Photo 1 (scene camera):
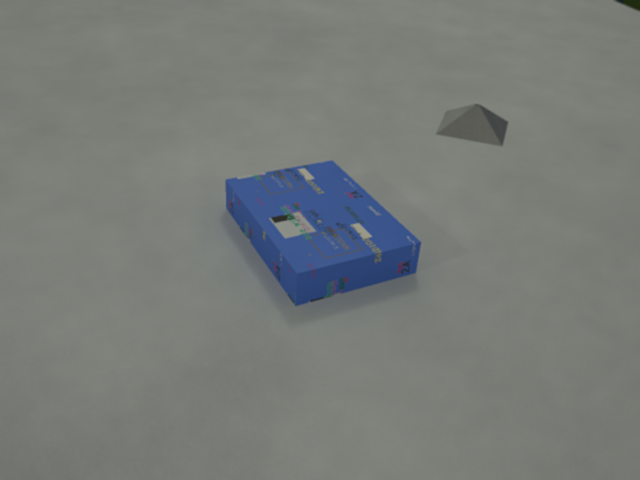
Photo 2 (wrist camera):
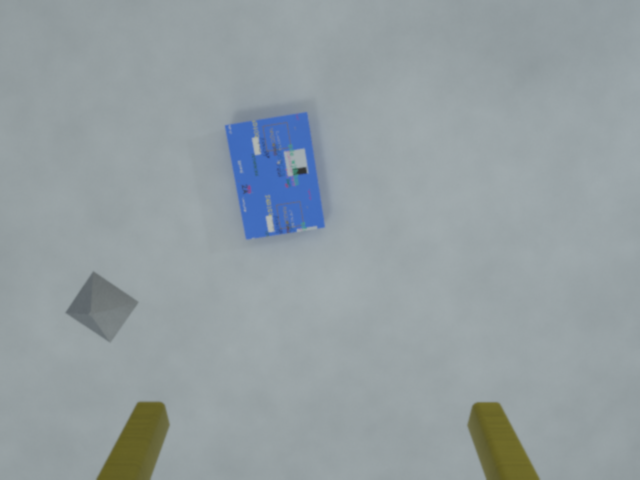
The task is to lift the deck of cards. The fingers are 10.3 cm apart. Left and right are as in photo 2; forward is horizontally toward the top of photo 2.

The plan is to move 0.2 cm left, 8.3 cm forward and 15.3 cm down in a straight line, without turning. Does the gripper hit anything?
No.
